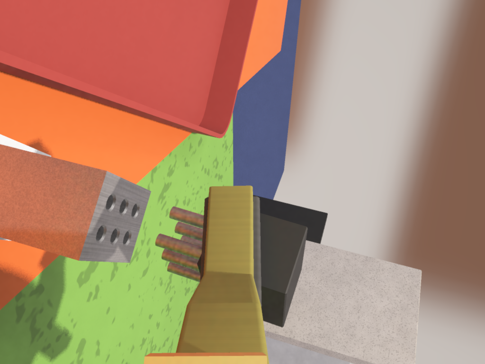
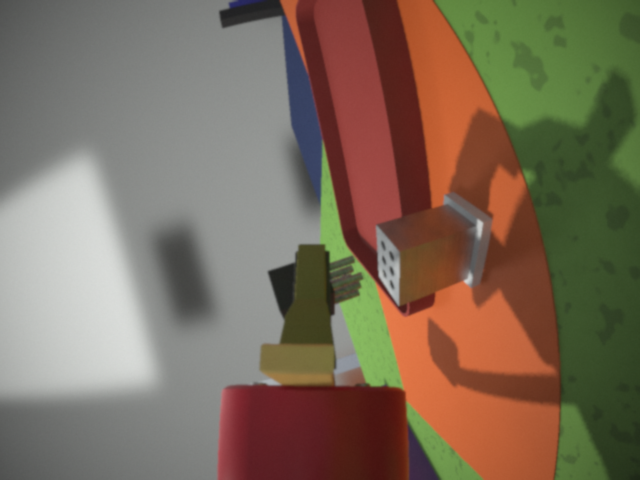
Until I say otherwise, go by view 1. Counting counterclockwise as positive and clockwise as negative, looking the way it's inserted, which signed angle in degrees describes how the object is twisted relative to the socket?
-23°
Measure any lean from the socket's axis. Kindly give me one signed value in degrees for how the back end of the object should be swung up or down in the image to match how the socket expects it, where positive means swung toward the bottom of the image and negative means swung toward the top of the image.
-2°
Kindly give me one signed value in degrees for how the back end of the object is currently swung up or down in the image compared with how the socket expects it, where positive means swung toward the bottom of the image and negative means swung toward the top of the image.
+2°
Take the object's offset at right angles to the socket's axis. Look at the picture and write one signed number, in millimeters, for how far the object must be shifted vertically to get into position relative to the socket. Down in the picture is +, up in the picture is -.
-1.1 mm
